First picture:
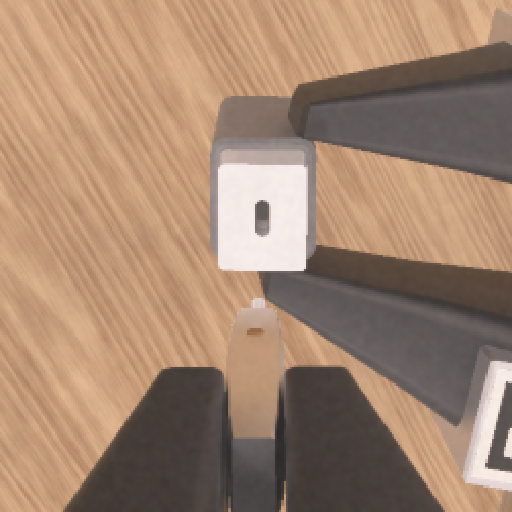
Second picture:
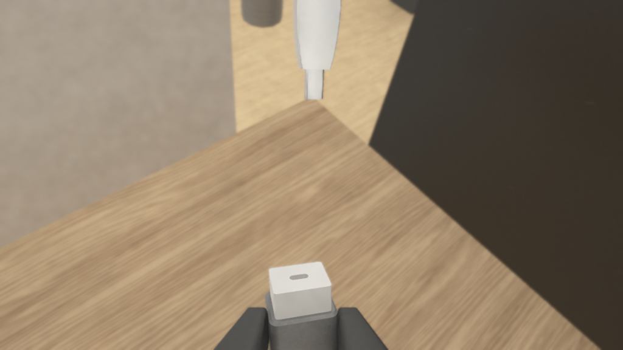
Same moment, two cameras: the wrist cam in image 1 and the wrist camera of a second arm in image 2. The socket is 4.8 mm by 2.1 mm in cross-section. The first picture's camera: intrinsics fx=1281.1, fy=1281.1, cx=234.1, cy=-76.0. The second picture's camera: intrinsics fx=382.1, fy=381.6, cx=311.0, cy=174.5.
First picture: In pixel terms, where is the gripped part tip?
(258, 318)

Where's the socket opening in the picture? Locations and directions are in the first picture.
(262, 218)

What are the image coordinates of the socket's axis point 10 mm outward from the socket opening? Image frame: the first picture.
(261, 244)

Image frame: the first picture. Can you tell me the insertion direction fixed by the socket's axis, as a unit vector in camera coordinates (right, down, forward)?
[0.04, -0.09, 1.00]

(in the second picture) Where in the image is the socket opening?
(298, 276)

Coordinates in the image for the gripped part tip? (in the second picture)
(313, 98)

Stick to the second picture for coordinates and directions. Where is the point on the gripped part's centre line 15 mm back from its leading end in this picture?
(316, 25)

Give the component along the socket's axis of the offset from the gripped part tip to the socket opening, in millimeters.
44 mm

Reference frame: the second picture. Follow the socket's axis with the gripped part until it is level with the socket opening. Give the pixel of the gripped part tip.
(317, 274)

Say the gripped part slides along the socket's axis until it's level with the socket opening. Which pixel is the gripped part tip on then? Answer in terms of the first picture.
(264, 182)

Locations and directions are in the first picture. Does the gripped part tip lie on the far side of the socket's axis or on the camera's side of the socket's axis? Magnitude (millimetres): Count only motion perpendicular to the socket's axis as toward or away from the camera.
Camera's side, 5 mm

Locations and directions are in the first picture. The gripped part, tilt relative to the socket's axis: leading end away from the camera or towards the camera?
Away

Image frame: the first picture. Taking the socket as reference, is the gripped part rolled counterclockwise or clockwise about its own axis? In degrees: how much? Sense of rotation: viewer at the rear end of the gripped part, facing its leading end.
Counterclockwise, 2 degrees
